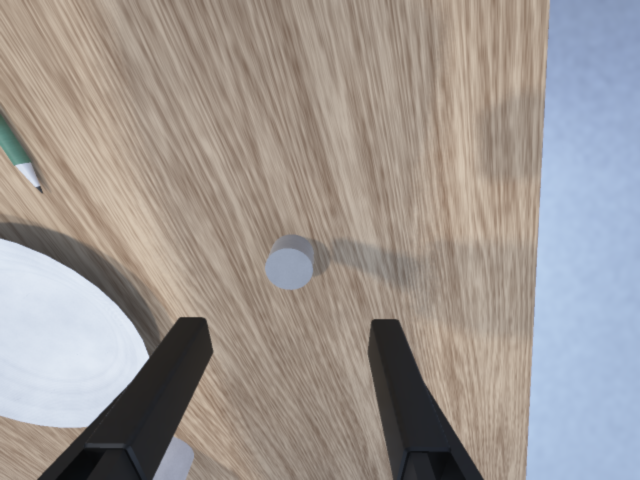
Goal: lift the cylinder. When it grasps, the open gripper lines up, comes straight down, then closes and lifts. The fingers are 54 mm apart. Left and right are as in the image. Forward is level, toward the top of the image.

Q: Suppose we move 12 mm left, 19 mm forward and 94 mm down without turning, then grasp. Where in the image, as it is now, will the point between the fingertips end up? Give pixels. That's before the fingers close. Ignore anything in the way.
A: [287, 204]

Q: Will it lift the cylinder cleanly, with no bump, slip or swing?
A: No

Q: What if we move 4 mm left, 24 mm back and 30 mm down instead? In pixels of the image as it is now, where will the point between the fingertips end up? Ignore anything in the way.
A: [290, 327]

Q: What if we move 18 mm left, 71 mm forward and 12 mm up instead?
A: [165, 93]

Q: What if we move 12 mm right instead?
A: [325, 336]
